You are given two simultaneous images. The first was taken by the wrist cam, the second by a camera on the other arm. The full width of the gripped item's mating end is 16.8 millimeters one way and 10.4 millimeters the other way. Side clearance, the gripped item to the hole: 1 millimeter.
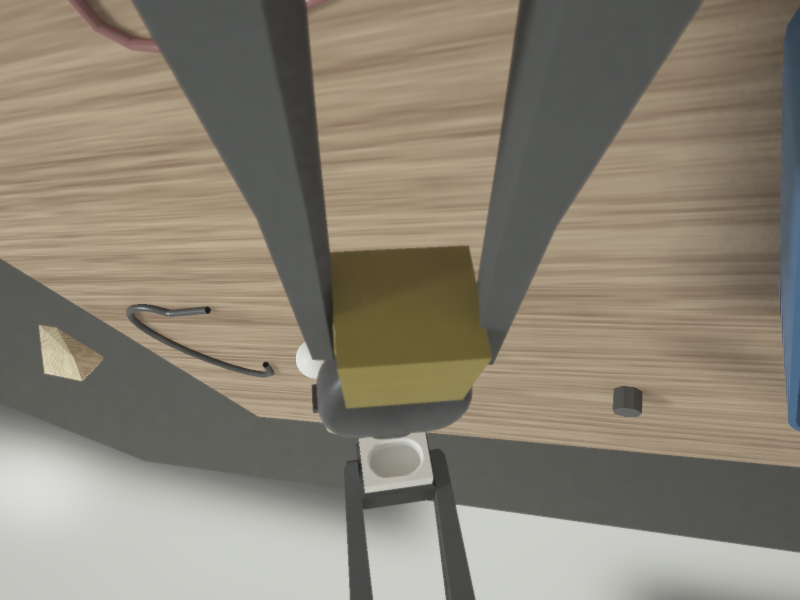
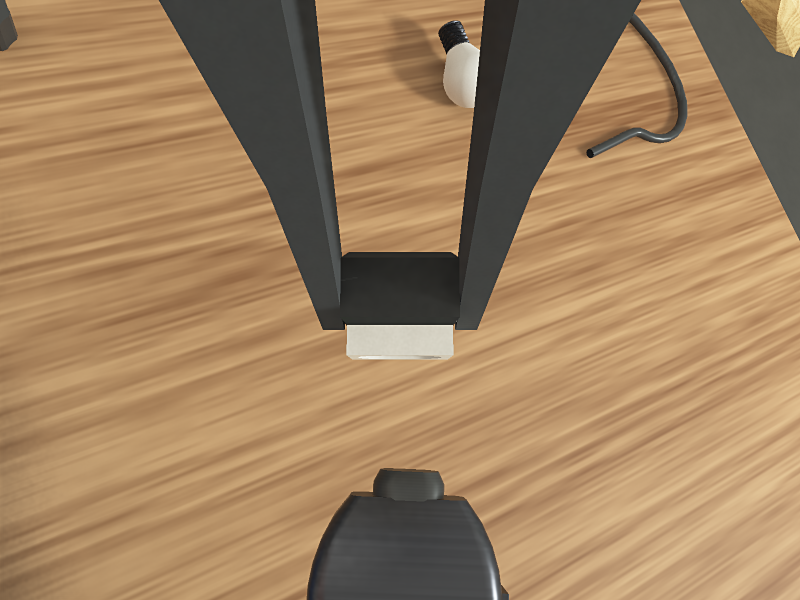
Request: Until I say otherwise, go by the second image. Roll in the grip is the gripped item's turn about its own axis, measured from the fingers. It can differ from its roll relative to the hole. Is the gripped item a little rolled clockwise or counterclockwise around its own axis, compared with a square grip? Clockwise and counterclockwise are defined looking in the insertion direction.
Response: Counterclockwise
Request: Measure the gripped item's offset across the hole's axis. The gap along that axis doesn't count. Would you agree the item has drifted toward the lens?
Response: No
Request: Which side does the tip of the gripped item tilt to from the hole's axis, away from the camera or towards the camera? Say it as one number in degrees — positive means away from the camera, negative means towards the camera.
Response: 2
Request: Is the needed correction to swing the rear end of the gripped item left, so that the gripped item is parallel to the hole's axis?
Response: No
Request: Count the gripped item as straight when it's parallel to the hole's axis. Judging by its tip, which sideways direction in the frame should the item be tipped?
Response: Left
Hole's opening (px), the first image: (395, 457)
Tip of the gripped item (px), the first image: (388, 426)
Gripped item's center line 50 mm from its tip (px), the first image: (399, 357)
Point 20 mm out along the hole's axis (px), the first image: (396, 437)
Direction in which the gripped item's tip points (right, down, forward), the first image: [-0.07, 0.52, 0.85]
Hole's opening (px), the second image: (399, 357)
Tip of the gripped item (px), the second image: (409, 470)
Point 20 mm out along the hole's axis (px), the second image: (399, 442)
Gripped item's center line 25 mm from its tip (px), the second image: (404, 582)
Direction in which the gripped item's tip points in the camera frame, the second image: [0.05, -0.98, 0.19]
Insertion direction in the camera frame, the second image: [0.00, -0.99, 0.15]
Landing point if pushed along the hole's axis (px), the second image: (409, 357)
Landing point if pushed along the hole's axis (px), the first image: (388, 454)
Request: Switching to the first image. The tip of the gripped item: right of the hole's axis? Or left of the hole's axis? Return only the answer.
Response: Left
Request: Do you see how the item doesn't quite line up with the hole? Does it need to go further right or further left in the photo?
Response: It needs to go further right.
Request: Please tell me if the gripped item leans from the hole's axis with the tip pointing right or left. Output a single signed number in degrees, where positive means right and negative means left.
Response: -3
